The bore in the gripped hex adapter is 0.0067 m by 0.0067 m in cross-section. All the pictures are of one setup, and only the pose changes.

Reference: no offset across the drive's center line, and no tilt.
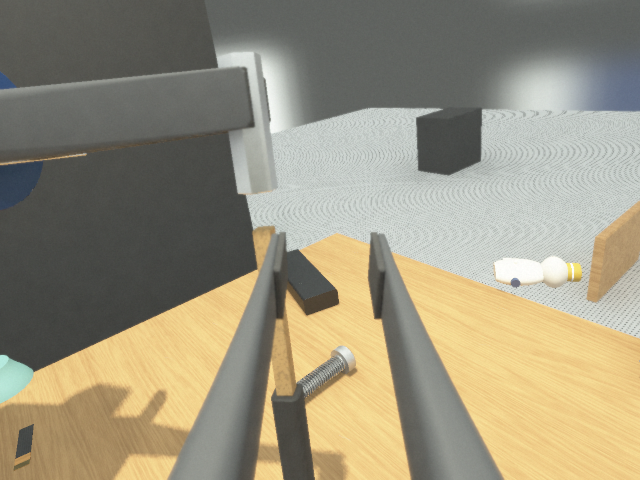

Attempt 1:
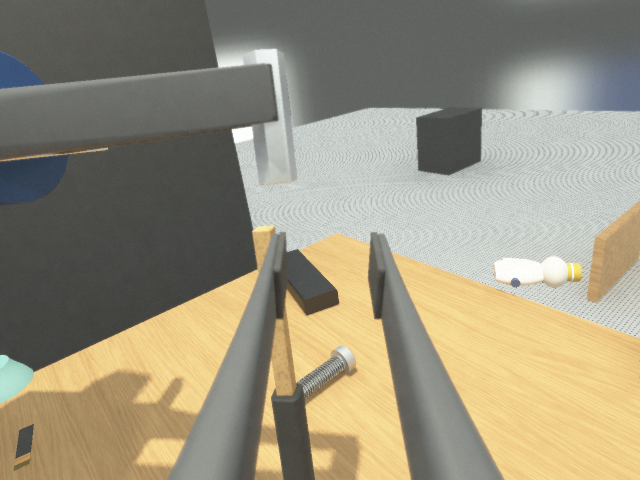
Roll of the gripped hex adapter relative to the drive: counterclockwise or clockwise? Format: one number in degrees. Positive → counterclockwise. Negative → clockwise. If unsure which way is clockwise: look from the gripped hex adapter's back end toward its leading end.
-5

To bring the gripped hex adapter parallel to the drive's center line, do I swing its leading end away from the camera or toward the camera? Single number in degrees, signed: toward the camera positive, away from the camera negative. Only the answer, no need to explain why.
-3
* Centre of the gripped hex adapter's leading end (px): (278, 182)

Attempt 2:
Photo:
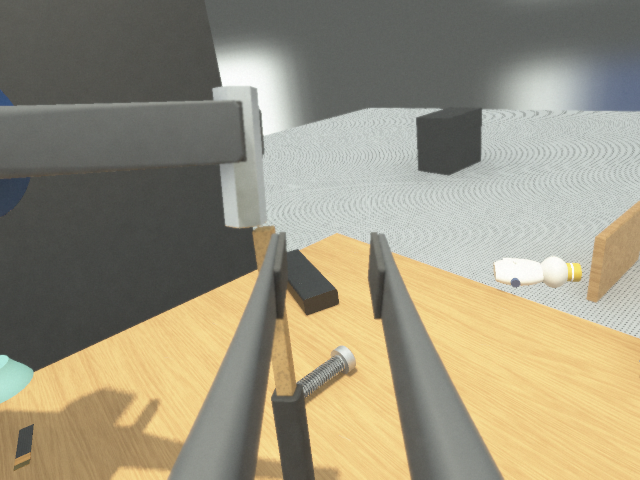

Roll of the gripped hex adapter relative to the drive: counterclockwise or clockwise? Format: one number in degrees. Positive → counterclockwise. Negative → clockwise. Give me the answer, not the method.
0

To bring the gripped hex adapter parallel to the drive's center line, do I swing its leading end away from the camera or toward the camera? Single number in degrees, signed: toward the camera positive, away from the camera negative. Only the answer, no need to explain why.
-1
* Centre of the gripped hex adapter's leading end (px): (246, 224)

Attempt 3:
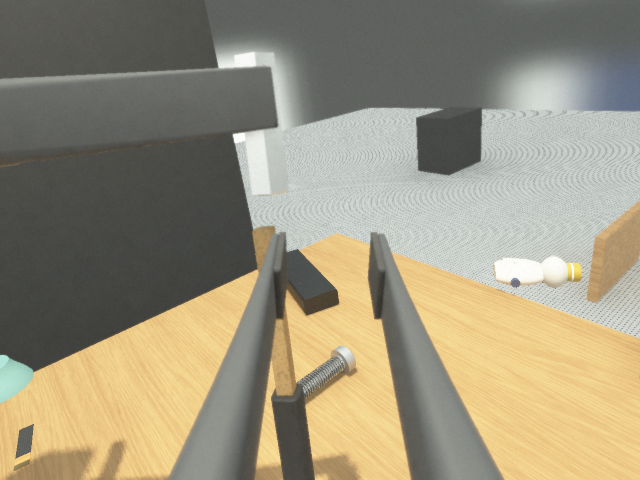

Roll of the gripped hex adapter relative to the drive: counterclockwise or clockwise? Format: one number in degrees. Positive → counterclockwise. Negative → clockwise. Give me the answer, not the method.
18

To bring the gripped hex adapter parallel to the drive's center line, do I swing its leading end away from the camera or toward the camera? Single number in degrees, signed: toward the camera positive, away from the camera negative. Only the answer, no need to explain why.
1
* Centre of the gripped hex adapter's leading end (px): (270, 192)

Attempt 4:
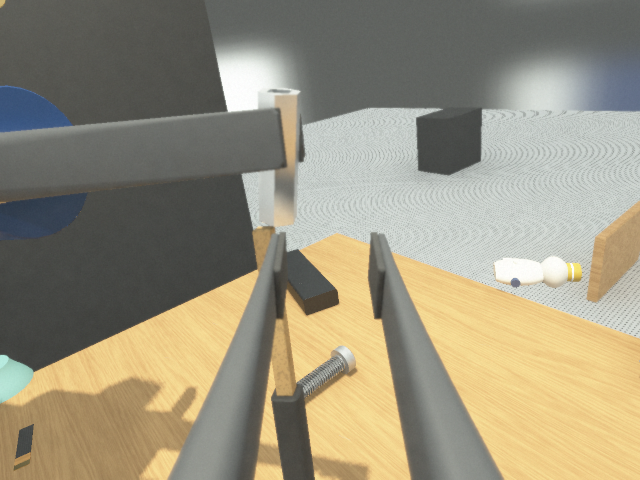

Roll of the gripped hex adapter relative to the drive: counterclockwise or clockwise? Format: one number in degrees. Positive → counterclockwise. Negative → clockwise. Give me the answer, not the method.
3

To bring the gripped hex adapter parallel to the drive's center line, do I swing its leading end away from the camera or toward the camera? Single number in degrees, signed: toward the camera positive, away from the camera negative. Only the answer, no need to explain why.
14
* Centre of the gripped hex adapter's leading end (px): (278, 218)

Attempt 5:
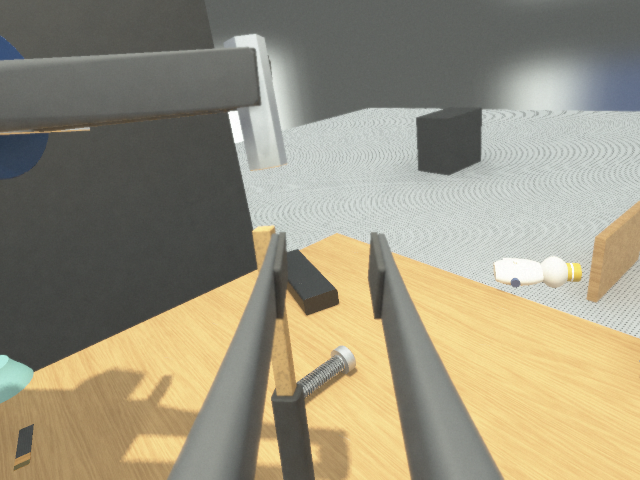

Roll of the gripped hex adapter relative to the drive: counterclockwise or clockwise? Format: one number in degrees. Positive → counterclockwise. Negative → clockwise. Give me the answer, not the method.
-6

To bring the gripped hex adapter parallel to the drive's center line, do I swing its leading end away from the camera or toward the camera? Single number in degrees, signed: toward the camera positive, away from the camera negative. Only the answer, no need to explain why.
-2
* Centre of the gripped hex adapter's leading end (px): (268, 167)

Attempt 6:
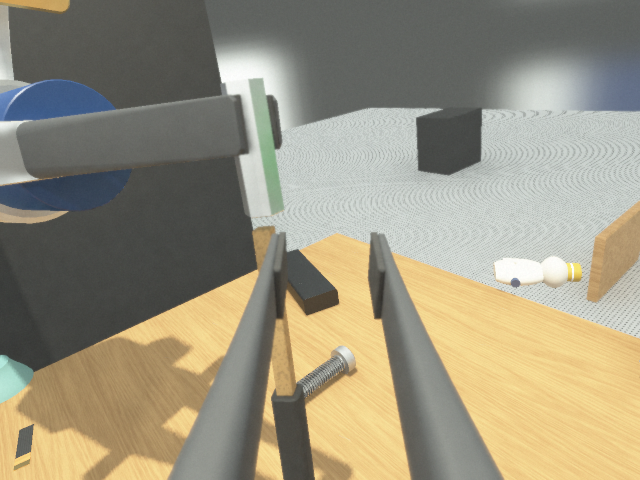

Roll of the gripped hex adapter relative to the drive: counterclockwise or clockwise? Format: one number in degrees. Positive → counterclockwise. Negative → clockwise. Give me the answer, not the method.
-24

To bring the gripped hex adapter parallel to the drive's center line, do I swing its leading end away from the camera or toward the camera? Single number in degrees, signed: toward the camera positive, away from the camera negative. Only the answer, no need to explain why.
3
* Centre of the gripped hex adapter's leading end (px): (264, 212)

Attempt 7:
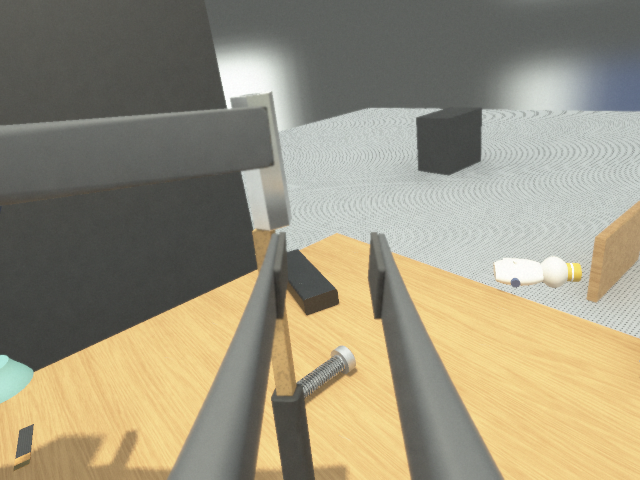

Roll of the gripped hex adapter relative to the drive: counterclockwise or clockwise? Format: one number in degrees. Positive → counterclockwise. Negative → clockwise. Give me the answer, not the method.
6

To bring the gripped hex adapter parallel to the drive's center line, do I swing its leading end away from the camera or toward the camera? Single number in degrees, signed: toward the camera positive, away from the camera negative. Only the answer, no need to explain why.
8
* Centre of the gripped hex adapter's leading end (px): (273, 223)
